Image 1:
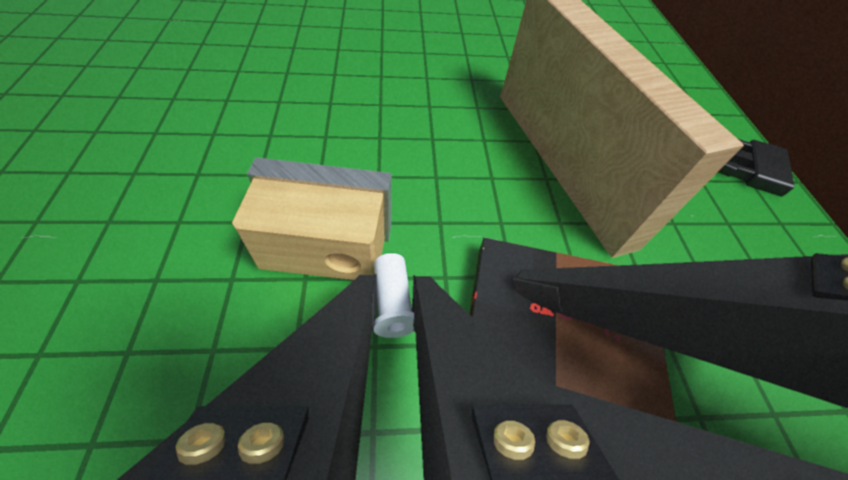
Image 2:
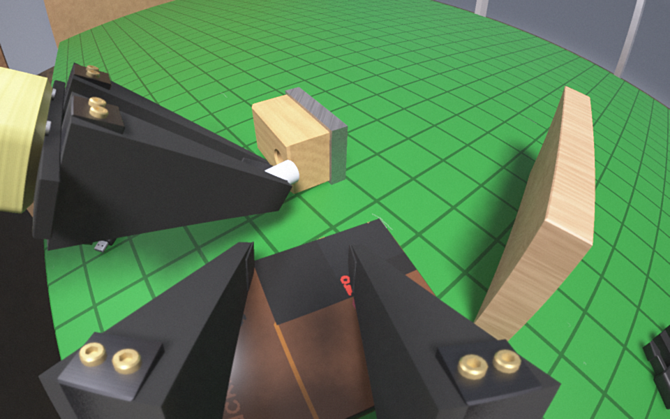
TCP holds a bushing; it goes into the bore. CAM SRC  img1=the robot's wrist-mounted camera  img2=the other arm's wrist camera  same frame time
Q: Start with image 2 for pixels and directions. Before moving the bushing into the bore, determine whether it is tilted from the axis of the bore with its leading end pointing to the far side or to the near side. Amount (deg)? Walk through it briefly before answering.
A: Leading end at (291, 171)
10 mm back along its center line: (276, 178)
If it were straight, that would be at (274, 177)
The difference has a component of 1.1 px to the near side
At about 0.47 px/mm, that's 1.1 / 0.47 = 2.3 mm
Its tail end leans asin(2.3 / 10) = 13° that way, so its leading end points to the far side
So: Far side, 13°
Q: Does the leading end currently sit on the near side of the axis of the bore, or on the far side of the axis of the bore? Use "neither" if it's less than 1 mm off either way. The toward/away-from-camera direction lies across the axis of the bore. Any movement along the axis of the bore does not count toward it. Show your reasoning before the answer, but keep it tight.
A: Image 2: leading end at (291, 171), bore at (279, 161)
Image 1: leading end at (389, 263), bore at (342, 263)
Let g be the gap along the axis, d the offset away from image 2's camera, and s the offset downward in image 2
s ≈ 7.7 mm
In image 2 it looks -4.3 mm out along the axis: 0.96 g + 0.28 d - 0.01 s = -4.3
In image 1 it looks 19.1 mm across the axis (right is positive): -0.61 d + 0.79 s = 19.1
Solving: g = 1.8 mm, d = -21.3 mm
So: Near side
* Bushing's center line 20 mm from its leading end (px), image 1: (394, 303)
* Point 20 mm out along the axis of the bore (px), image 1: (332, 303)
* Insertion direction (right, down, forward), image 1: [0.09, -0.82, 0.57]
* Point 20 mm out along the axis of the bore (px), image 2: (249, 172)
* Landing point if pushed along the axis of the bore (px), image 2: (294, 170)
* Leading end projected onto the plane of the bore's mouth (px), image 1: (389, 259)
